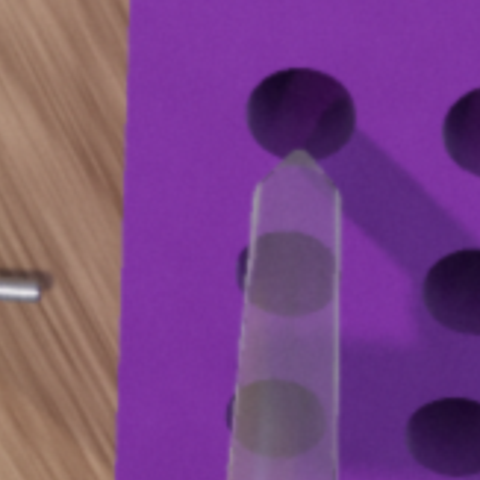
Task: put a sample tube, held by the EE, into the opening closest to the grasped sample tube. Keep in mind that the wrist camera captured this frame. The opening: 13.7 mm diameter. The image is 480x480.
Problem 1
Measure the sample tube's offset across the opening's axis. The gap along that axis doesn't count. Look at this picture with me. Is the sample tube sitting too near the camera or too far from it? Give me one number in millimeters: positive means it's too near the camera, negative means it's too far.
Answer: -1 mm
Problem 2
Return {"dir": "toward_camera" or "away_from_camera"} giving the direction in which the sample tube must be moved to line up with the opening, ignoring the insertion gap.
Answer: {"dir": "toward_camera"}
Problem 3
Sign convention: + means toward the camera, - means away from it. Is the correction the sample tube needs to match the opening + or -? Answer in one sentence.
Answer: The correction is +.
